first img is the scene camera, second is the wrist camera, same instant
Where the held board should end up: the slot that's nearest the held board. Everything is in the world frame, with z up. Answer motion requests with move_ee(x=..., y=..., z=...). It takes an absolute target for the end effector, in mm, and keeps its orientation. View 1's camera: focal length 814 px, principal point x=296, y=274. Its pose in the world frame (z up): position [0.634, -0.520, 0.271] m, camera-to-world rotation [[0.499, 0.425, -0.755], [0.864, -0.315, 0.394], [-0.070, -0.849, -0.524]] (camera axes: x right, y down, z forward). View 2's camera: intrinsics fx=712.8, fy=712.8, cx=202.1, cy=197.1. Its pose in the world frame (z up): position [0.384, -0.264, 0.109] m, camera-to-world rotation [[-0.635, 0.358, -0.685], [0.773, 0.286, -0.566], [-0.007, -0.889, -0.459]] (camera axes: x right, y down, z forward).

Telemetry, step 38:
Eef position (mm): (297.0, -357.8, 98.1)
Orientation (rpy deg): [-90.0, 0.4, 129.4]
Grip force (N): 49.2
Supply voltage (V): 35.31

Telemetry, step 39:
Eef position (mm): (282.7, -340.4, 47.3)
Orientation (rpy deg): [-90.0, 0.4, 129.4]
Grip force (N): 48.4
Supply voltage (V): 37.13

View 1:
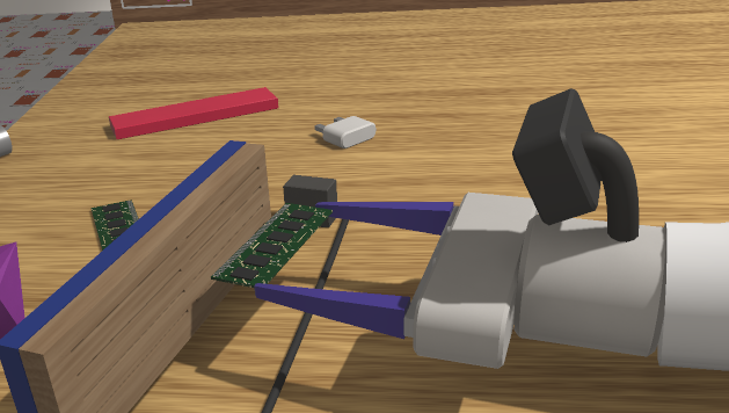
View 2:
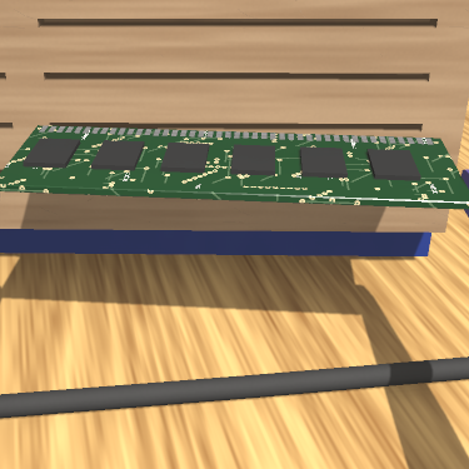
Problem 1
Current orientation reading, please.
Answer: [-90.0, 0.4, 129.4]
